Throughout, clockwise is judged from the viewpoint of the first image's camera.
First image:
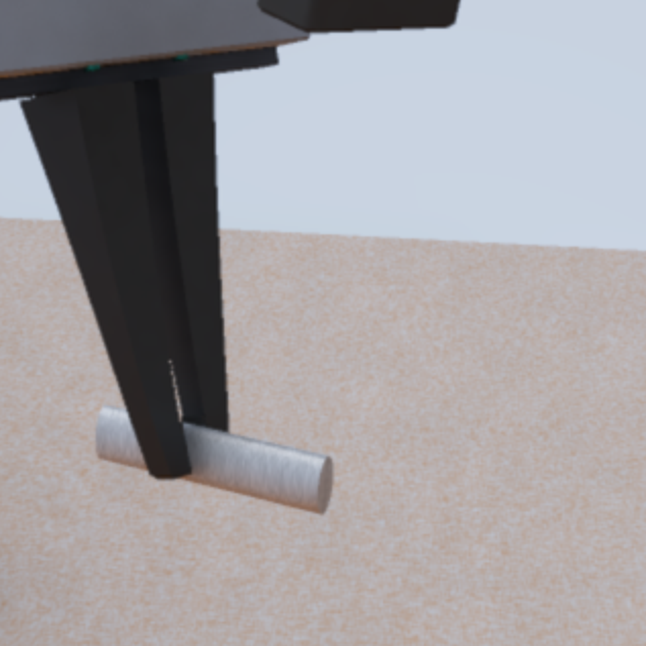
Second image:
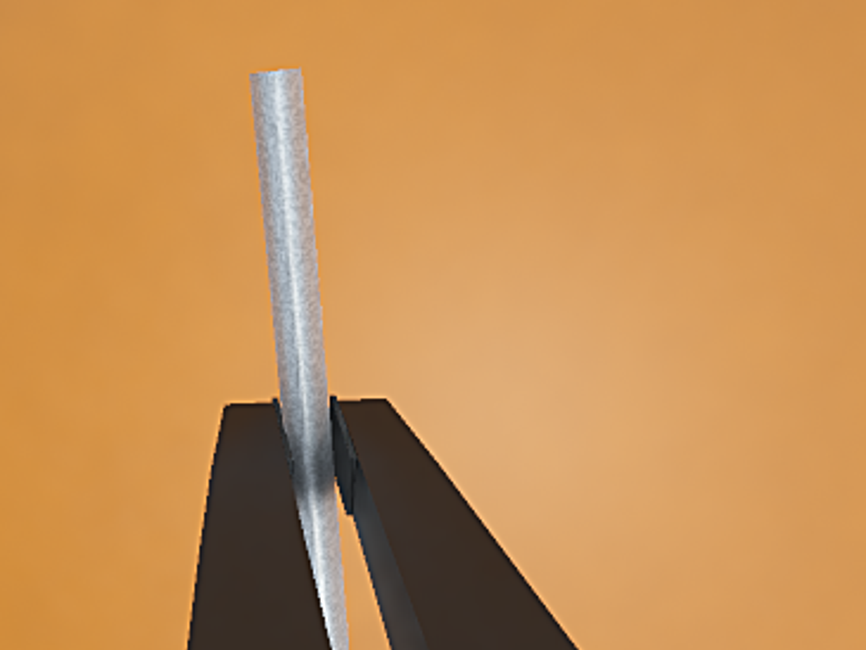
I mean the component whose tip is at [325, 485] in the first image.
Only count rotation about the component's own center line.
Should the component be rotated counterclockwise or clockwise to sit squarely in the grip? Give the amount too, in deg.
11° counterclockwise
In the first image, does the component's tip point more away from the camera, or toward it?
toward
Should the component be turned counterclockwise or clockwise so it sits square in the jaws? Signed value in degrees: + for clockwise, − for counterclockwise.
-11
